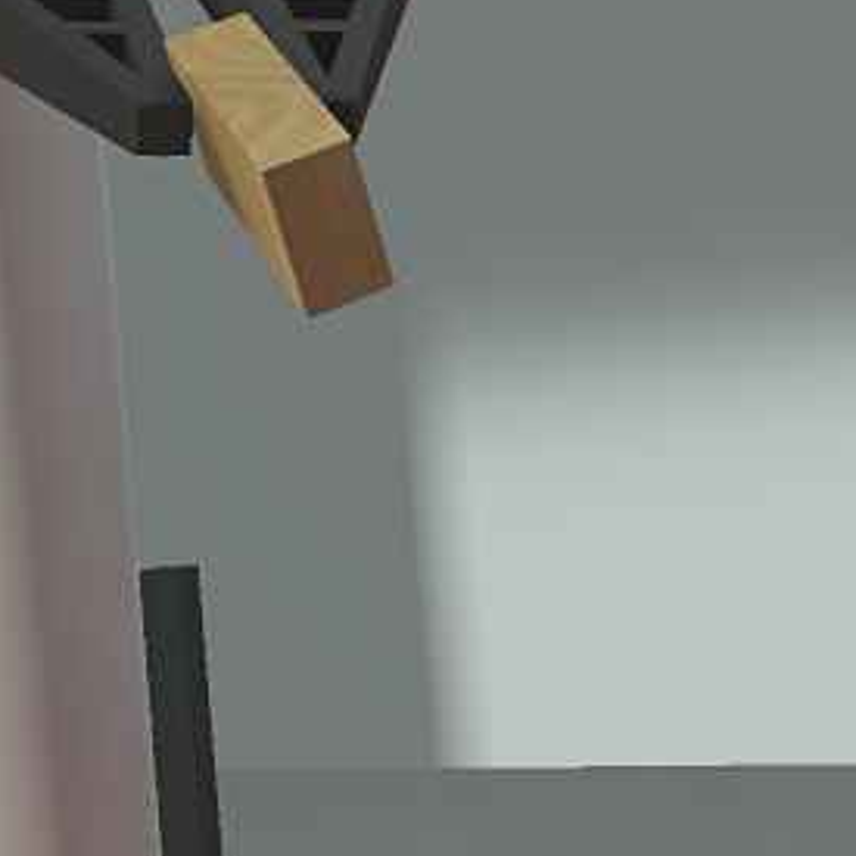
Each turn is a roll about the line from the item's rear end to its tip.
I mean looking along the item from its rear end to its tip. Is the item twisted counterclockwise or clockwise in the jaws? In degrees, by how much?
19.0 deg clockwise

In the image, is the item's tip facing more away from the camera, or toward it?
toward

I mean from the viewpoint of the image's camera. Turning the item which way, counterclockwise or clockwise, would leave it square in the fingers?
clockwise

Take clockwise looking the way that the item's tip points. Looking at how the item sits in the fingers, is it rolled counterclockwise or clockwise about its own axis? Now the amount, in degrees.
19.0 deg clockwise
